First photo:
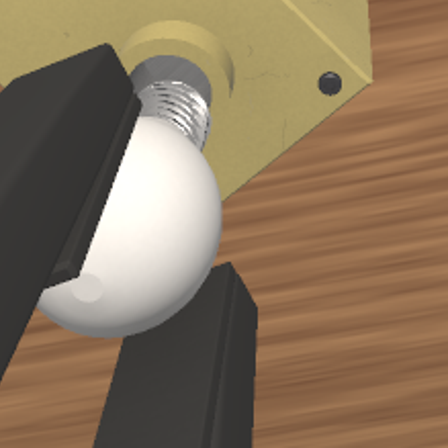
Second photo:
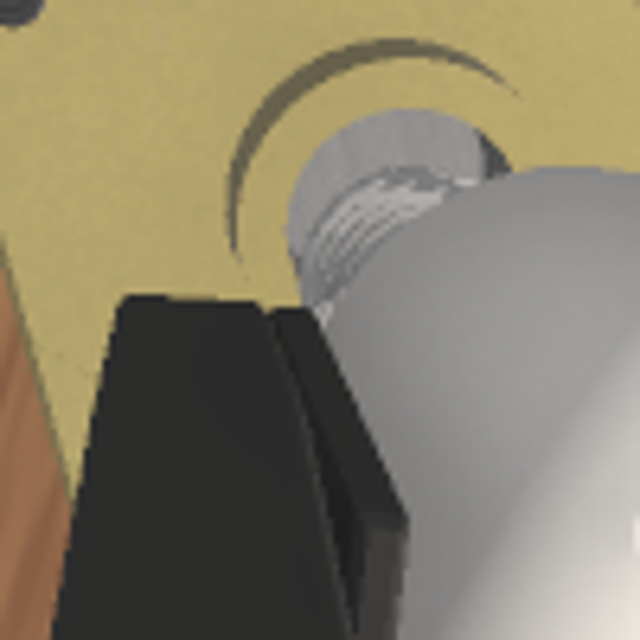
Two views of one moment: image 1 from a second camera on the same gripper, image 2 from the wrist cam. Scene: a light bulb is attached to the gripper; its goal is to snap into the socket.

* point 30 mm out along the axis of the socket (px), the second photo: (494, 364)

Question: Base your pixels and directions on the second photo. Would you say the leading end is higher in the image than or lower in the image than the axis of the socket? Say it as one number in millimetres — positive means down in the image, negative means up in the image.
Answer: 1.3

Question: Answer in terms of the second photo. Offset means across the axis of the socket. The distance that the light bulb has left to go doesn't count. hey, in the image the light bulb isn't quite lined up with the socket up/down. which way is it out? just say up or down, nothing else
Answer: down
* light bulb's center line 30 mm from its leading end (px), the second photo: (569, 432)
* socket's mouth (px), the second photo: (405, 224)
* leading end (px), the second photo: (404, 272)
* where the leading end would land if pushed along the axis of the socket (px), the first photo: (178, 95)

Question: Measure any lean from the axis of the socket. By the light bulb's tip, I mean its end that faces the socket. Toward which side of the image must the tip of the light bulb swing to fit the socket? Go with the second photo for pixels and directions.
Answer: Right
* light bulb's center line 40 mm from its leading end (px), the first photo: (97, 266)
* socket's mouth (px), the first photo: (168, 93)
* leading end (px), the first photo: (171, 117)
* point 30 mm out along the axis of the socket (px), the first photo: (131, 207)
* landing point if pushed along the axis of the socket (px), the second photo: (387, 244)

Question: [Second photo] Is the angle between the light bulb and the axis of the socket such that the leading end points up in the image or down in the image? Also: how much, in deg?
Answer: up, 1°

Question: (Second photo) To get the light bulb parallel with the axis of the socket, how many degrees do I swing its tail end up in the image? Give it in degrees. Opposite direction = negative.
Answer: 1
